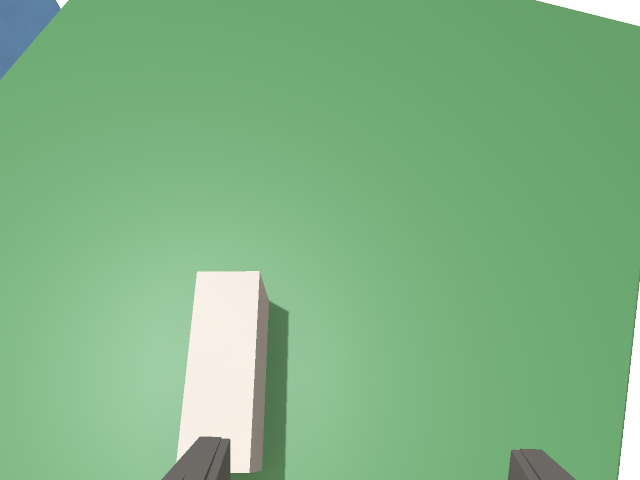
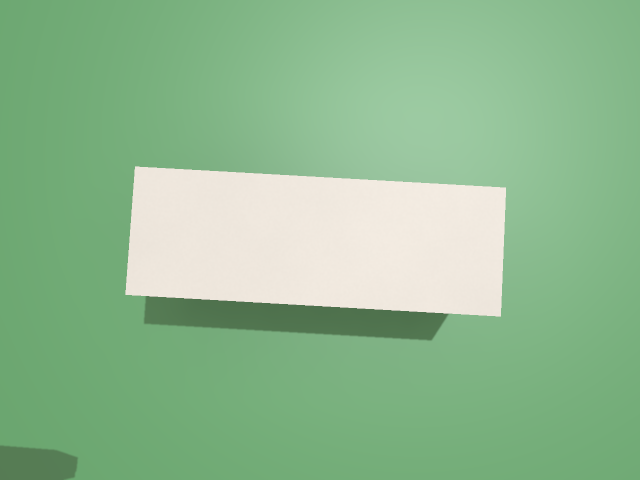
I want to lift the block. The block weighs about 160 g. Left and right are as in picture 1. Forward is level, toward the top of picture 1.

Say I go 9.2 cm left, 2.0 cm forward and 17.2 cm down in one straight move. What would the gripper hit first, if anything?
The block
